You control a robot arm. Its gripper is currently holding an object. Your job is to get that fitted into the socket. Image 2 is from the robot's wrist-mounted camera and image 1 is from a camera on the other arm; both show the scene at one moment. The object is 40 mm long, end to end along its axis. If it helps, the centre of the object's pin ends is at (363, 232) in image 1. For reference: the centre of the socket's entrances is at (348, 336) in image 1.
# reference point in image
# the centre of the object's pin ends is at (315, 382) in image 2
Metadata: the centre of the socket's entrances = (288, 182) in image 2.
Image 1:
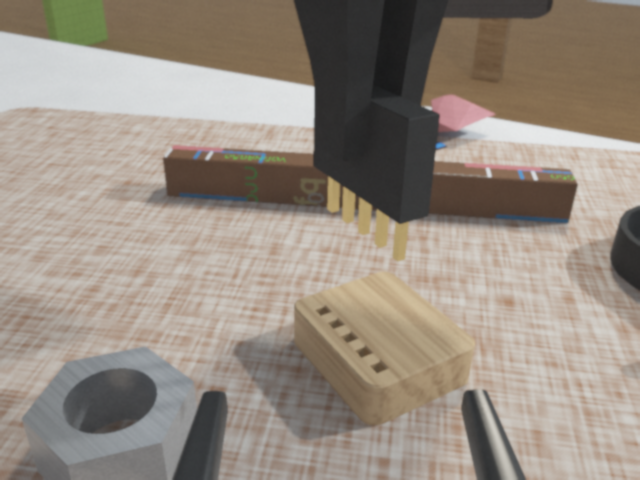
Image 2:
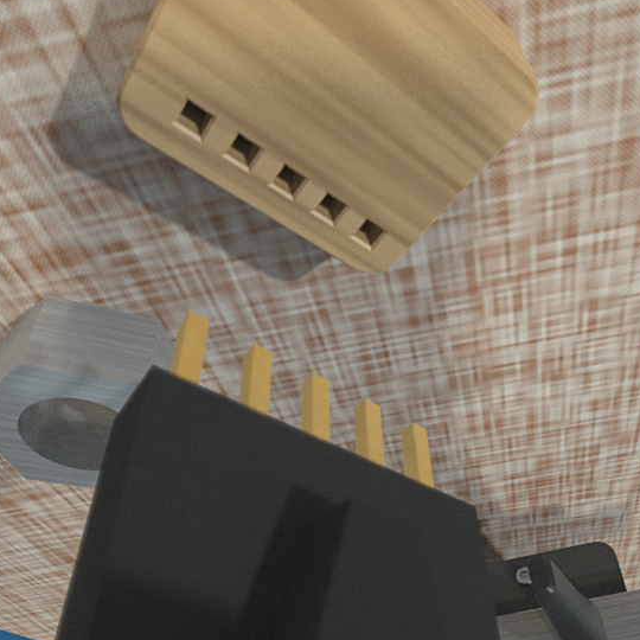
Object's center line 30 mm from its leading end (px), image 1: (369, 129)
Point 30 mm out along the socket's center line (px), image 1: (352, 256)
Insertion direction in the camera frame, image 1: [-0.02, 0.86, 0.51]
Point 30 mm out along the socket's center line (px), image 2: (283, 306)
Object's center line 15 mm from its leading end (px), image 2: (315, 480)
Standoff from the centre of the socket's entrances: 41 mm
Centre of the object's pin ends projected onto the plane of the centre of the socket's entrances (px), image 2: (314, 200)
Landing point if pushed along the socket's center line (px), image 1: (357, 345)
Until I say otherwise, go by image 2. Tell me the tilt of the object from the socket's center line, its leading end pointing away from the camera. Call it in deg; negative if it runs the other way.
1
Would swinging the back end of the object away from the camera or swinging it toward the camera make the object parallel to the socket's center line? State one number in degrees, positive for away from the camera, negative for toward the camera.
1
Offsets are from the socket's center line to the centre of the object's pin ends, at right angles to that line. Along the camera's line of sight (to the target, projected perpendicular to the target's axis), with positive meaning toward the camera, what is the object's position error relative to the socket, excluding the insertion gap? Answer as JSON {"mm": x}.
{"mm": -3}
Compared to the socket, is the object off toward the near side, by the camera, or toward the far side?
Toward the far side, 3 mm.
